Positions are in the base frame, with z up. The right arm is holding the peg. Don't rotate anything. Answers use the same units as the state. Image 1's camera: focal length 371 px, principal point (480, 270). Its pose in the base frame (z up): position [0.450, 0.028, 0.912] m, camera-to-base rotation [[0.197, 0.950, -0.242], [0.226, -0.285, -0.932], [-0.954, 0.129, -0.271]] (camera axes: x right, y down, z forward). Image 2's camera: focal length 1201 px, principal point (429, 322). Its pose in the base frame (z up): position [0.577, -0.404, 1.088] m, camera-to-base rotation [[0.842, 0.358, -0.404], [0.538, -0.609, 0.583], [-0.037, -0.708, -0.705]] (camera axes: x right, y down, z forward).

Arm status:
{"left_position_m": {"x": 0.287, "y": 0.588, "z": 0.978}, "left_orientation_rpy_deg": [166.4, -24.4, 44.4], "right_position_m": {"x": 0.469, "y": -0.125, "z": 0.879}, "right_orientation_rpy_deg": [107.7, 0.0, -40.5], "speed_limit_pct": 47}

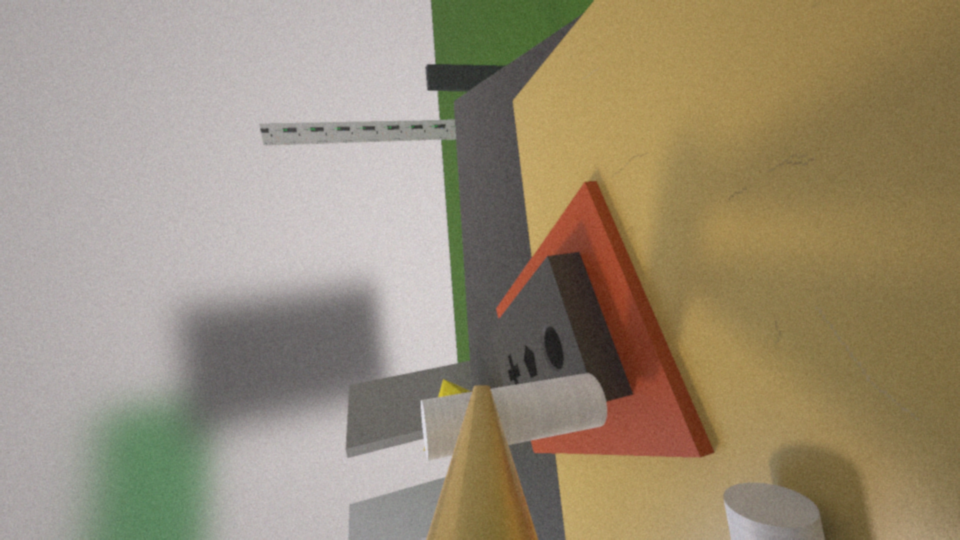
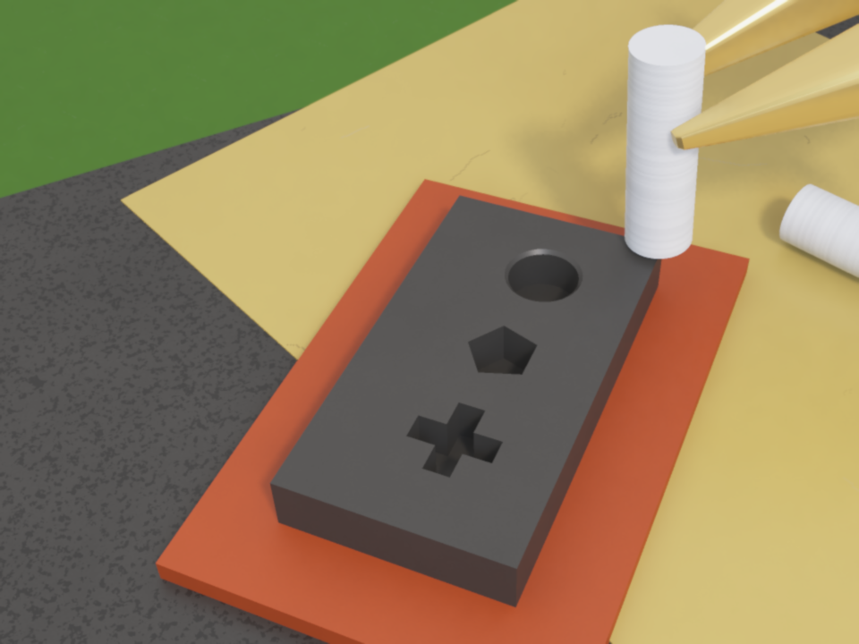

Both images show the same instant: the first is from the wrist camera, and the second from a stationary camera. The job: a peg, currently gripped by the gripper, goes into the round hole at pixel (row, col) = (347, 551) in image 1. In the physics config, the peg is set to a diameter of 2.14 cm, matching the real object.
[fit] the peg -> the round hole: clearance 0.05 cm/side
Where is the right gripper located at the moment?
{"x": 0.469, "y": -0.125, "z": 0.879}
